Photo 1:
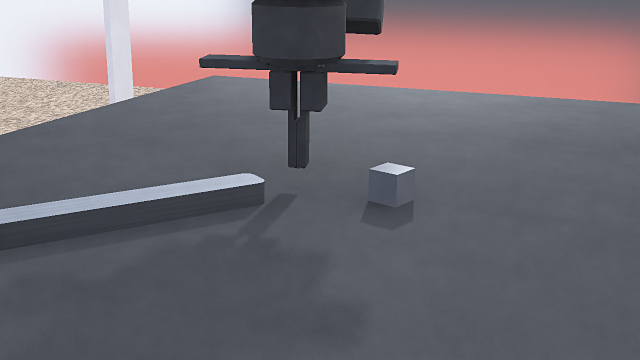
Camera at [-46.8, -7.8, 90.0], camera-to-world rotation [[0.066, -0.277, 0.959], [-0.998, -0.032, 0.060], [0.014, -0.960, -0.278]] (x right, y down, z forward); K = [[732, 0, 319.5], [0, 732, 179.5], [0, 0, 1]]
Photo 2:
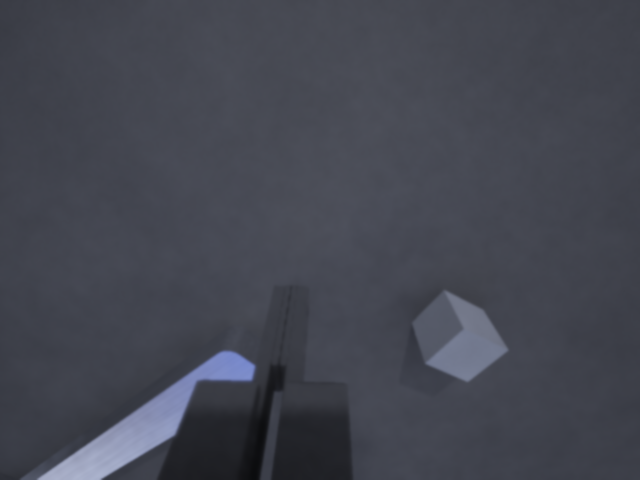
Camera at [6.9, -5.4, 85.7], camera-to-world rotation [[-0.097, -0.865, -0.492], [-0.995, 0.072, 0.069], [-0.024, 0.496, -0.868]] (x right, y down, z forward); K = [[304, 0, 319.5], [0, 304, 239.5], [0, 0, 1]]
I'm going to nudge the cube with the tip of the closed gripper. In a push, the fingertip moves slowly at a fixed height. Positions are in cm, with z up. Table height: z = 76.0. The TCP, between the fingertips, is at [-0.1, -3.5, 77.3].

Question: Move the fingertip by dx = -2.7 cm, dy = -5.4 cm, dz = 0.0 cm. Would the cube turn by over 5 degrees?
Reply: Yes
